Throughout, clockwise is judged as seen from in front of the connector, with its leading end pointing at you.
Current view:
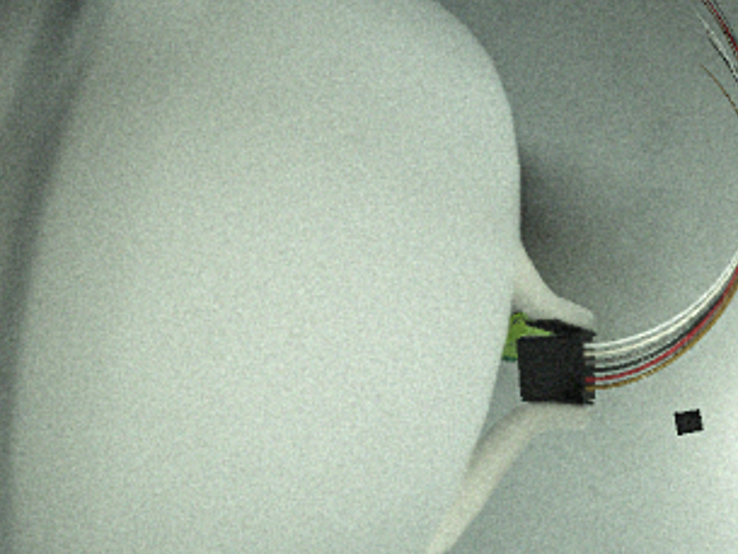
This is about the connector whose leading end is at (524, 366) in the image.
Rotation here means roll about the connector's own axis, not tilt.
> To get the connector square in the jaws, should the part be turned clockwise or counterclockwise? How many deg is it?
14.5° counterclockwise
